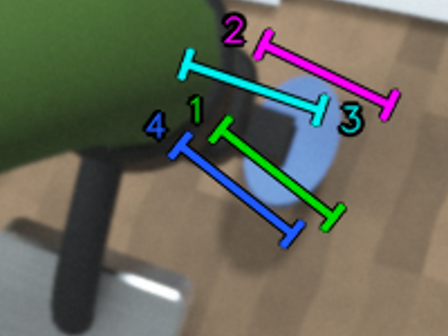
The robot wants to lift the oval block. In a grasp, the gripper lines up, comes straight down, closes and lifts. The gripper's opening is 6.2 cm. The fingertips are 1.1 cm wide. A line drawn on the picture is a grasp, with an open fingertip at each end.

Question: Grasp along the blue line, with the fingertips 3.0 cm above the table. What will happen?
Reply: A finger catches its edge, and pushes it aside.
